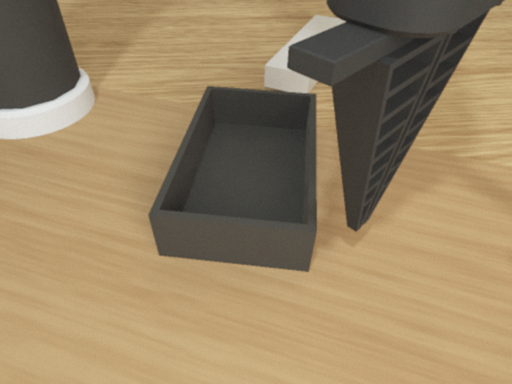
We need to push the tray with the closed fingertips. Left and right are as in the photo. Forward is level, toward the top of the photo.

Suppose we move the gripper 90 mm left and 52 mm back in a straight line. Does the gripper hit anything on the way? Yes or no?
Yes
